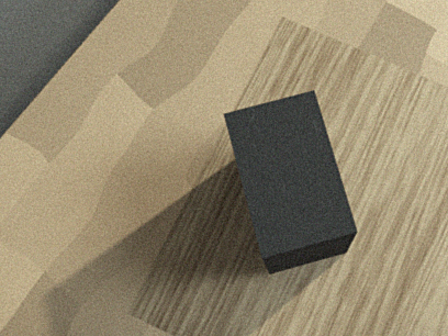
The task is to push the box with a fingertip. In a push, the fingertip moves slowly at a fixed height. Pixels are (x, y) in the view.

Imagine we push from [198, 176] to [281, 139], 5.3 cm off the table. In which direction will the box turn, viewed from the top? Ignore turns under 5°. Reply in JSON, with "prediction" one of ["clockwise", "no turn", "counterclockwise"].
{"prediction": "clockwise"}
